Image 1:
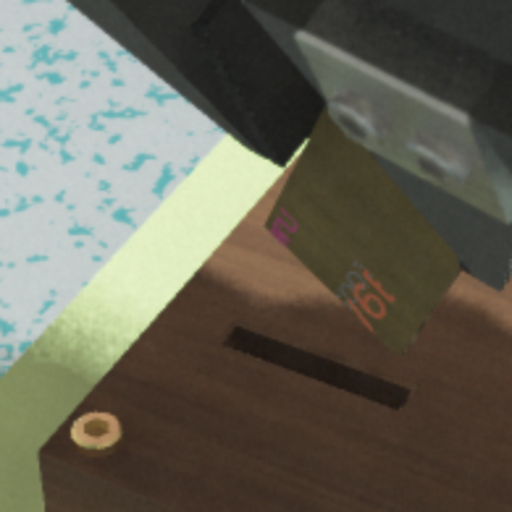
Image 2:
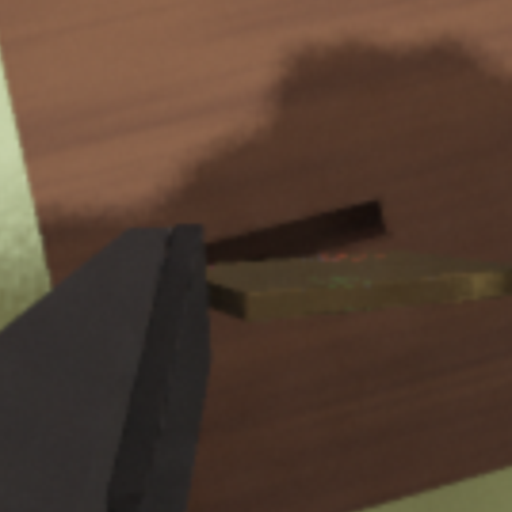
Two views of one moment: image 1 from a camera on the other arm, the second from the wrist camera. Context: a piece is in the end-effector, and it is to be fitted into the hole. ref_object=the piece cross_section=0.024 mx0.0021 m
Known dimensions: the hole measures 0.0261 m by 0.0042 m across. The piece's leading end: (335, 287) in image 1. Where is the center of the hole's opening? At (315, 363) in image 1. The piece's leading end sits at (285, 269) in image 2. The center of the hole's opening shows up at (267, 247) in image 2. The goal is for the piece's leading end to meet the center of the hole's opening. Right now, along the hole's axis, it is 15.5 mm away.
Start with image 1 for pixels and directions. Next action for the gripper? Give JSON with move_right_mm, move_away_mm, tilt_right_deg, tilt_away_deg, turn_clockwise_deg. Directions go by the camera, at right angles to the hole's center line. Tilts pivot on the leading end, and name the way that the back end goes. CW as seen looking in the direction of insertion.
{"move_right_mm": -2.4, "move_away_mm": 2.5, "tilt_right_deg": -19, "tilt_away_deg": 11, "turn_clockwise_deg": -13}
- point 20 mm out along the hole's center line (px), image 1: (316, 247)
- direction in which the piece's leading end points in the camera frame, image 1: [-0.27, 0.57, 0.77]
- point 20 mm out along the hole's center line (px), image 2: (244, 274)
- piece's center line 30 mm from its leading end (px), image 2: (391, 291)
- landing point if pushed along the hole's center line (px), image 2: (299, 249)
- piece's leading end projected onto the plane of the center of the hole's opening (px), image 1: (333, 376)
